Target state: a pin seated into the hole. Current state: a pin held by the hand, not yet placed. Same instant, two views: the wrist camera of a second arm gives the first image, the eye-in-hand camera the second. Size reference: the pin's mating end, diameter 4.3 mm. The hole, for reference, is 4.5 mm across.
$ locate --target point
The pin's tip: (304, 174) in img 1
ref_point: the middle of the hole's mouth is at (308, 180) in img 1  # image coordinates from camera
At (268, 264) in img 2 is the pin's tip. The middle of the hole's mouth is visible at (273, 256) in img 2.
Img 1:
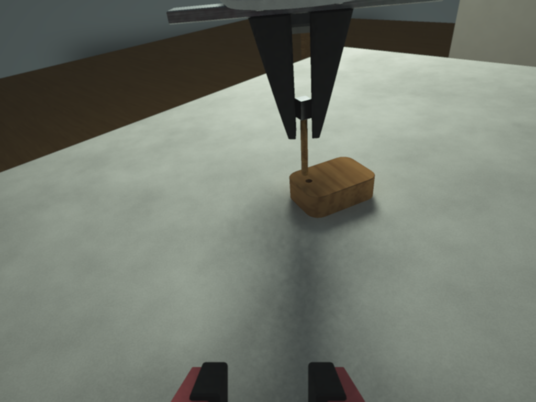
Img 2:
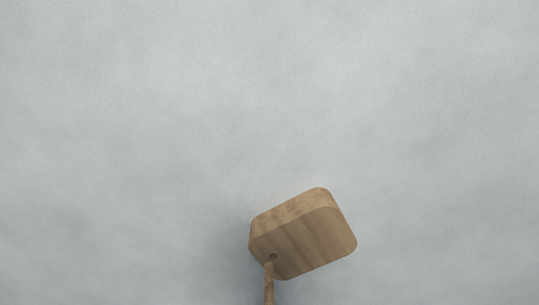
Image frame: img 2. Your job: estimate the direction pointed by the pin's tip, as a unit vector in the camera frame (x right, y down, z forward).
[-0.01, -0.35, 0.94]
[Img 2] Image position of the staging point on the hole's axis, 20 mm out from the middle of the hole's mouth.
(274, 297)
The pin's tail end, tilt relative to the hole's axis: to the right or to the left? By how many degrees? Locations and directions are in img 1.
0°
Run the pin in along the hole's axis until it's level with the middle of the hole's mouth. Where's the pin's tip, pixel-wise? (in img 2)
(268, 255)
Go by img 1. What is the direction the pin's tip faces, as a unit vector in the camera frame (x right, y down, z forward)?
[0.08, 0.82, 0.57]
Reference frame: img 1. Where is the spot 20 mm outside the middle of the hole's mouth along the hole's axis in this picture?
(308, 153)
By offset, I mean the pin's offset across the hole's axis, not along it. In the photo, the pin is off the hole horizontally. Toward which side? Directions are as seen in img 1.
The left side
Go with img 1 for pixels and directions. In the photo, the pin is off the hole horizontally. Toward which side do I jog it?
The right side
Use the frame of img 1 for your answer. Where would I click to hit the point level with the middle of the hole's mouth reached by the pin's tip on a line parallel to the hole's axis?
(305, 180)
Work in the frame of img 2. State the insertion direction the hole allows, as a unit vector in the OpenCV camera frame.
[-0.01, -0.36, 0.93]
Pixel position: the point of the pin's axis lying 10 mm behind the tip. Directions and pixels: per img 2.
(269, 285)
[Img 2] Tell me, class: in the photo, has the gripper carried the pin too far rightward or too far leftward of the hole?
It has carried it too far leftward.
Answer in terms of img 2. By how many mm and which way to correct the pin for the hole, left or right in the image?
2.5 mm right
